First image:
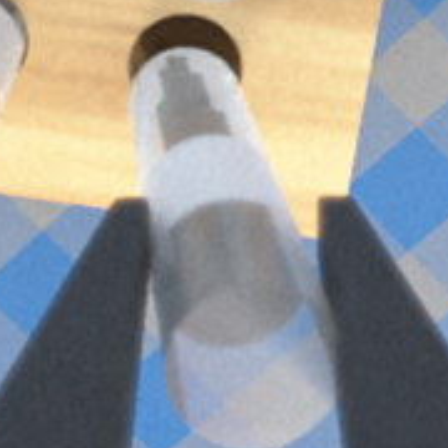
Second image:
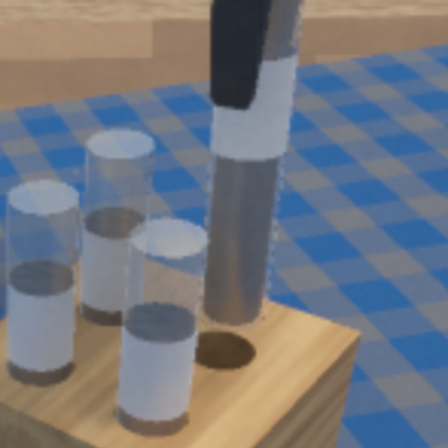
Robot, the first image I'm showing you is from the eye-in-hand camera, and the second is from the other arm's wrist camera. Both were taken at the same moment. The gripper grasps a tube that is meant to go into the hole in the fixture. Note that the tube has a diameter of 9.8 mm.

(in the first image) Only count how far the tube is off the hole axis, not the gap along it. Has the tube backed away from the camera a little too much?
Yes
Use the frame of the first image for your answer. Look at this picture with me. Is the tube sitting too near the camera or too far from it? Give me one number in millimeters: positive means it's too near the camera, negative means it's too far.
-0.9 mm
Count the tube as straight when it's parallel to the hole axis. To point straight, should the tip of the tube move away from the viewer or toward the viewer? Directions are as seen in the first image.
toward
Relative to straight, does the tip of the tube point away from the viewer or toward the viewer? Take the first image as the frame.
away
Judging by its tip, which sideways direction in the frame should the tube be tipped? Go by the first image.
Right
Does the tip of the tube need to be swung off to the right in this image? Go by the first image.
Yes.
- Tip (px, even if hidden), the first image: (184,99)
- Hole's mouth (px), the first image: (185,68)
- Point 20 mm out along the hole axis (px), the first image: (179,147)
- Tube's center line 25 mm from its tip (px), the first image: (209,194)
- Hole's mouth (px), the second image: (219,349)
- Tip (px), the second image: (230,318)
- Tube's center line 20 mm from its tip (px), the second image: (243,193)
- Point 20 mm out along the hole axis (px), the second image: (235,237)
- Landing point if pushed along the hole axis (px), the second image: (225,351)
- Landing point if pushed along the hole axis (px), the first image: (186,77)
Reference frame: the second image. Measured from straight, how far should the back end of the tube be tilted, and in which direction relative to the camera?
6°, toward the camera
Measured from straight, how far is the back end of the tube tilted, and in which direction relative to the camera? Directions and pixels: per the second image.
6°, away from the camera
